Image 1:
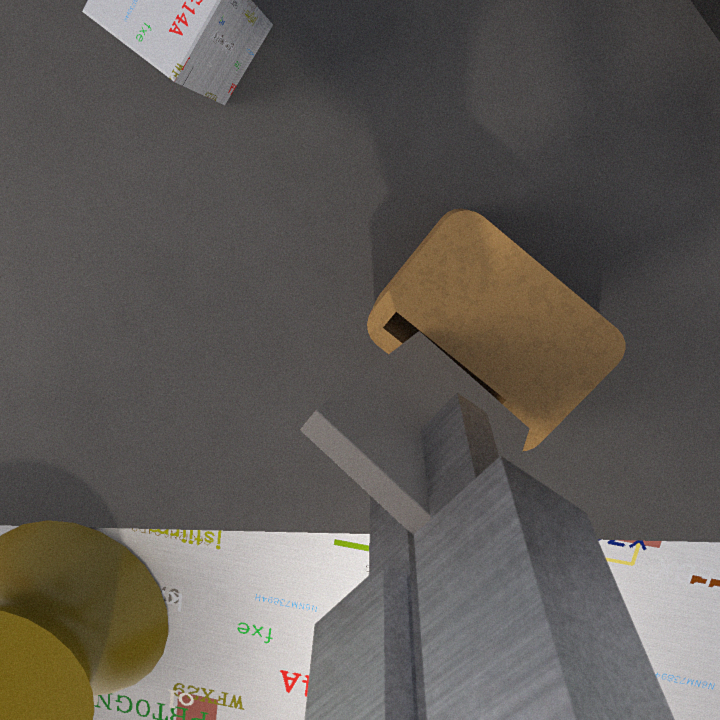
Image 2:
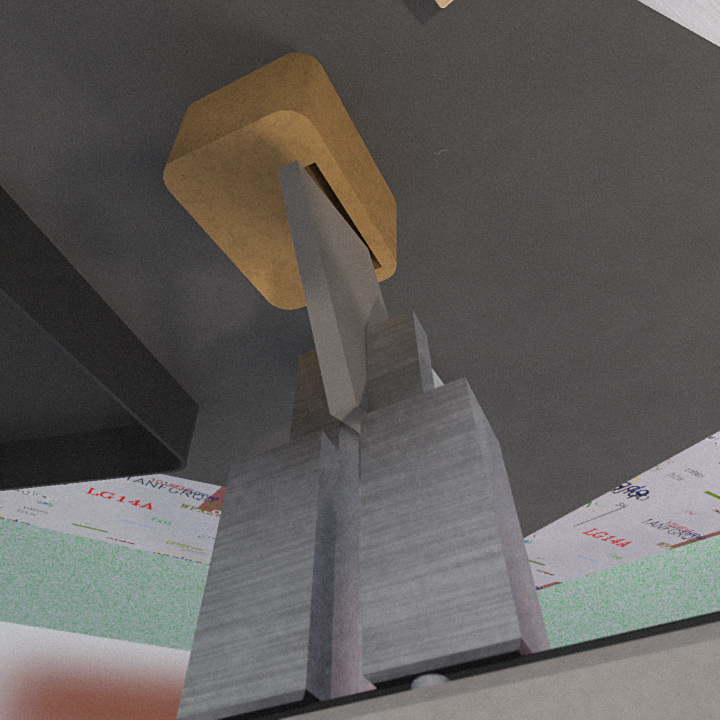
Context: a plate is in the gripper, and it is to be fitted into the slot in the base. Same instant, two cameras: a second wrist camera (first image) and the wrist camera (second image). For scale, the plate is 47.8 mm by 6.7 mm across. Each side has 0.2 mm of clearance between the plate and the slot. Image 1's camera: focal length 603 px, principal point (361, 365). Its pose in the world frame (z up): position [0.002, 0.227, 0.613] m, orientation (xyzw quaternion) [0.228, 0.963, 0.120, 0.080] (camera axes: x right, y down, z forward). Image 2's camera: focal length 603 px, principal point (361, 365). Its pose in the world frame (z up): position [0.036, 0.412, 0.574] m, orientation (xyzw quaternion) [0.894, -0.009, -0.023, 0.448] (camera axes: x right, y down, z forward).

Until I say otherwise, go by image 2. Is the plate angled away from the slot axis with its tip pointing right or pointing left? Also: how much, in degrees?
left, 15 degrees

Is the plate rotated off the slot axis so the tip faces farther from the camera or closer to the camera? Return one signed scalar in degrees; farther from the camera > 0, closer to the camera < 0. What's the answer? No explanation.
-5

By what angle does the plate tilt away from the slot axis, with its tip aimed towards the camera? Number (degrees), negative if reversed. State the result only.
5

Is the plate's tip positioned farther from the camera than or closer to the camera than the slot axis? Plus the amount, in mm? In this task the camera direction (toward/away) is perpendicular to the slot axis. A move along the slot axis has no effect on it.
closer, 8 mm
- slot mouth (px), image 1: (444, 364)
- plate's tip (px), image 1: (467, 385)
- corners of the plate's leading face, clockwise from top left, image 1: (419, 330), (529, 428), (515, 441), (407, 345)
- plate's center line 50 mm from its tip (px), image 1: (427, 442)
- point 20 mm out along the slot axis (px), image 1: (447, 381)
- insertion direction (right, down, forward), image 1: [0.10, -0.27, 0.96]
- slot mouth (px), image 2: (341, 222)
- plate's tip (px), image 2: (327, 213)
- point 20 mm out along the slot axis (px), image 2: (338, 264)
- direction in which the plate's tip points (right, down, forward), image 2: [-0.22, -0.84, 0.50]
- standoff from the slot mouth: 6 mm
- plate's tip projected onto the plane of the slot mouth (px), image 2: (328, 202)
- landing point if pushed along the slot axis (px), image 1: (466, 381)

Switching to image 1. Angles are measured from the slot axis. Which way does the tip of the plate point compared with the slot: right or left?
Right

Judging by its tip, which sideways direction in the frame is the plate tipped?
Right
